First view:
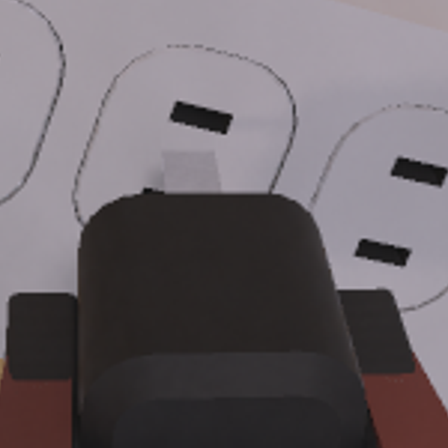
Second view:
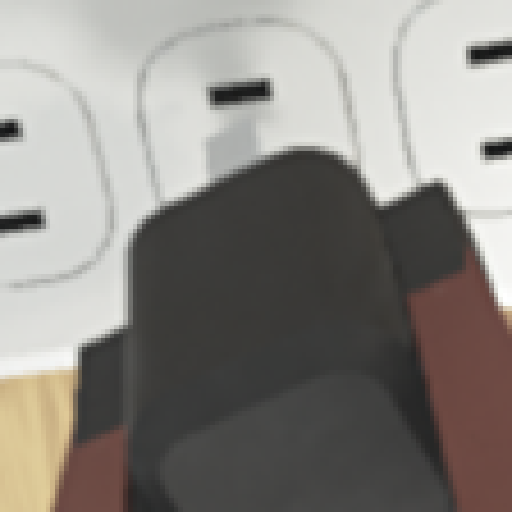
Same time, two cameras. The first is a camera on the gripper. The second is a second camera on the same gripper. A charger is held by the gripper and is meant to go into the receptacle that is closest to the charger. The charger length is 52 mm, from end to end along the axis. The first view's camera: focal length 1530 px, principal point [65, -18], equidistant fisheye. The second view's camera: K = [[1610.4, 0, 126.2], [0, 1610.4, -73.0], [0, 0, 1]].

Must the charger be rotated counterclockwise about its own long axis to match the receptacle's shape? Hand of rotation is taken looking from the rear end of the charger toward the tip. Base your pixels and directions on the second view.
no
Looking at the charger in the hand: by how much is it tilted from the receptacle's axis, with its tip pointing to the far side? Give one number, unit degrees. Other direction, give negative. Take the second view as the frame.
0
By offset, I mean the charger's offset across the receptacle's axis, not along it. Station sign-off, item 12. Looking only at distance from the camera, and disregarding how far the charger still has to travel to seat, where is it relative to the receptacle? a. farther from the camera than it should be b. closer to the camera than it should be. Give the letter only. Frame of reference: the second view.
b
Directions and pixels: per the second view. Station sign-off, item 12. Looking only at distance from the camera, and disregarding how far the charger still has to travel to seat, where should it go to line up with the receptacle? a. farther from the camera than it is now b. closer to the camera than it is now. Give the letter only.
a
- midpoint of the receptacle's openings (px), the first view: [184, 161]
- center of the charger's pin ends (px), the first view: [185, 202]
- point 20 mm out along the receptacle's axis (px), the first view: [206, 244]
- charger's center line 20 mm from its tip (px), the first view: [198, 291]
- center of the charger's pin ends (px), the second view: [257, 174]
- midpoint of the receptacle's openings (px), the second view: [249, 139]
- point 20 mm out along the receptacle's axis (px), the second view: [252, 231]
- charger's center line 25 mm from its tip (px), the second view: [276, 300]
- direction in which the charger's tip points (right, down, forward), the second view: [0.00, -0.36, 0.93]
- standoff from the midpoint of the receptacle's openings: 9.5 mm
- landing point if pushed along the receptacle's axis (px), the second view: [255, 133]
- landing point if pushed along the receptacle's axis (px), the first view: [176, 164]
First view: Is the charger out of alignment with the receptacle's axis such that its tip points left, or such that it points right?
right
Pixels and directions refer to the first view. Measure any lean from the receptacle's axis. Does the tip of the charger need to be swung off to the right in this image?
No.
